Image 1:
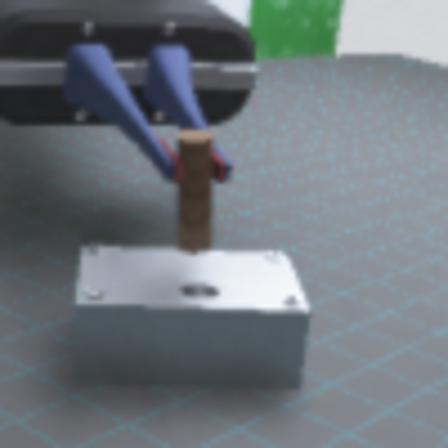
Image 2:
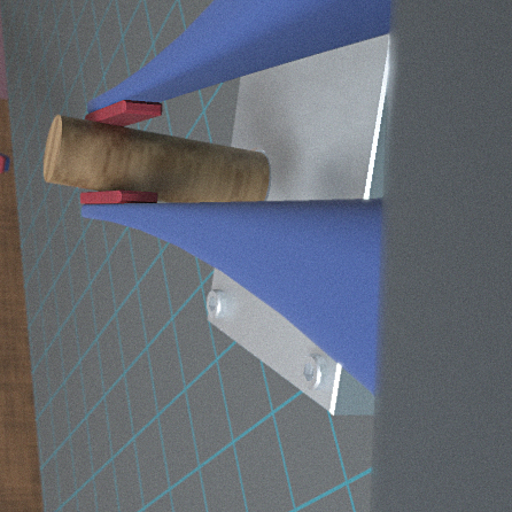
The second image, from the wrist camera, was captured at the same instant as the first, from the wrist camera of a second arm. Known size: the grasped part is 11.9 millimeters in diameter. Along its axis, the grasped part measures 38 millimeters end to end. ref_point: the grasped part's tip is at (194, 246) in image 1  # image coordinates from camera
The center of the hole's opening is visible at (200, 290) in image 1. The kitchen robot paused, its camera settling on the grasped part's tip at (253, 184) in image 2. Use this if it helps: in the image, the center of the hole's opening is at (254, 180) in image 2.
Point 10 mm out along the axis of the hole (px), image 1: (202, 260)
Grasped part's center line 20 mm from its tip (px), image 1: (194, 189)
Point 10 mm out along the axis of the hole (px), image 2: (209, 177)
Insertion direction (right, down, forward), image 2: [0.96, 0.06, 0.26]
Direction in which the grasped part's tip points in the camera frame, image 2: [0.97, 0.16, 0.20]
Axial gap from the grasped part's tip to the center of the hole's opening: 9 mm
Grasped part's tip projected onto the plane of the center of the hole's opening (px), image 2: (296, 187)
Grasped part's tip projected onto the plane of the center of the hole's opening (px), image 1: (192, 271)

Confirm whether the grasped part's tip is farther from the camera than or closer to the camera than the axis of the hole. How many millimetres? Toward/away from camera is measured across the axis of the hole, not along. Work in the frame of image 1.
16 mm farther

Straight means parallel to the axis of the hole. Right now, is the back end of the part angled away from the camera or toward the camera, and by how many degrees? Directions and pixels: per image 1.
Toward the camera, 4 degrees

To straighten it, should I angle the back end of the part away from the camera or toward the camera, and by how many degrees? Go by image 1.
Away from the camera, 4 degrees

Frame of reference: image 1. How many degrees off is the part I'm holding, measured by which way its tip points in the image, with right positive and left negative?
5°

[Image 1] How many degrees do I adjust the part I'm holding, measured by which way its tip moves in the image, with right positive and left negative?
-5°

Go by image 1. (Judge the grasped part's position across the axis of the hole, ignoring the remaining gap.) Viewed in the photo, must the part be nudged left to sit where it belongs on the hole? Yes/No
No
